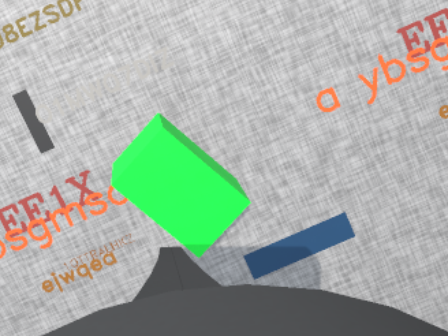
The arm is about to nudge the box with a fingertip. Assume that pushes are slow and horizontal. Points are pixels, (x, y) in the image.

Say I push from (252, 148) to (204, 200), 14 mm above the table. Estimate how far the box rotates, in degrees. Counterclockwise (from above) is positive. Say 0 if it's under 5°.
-35
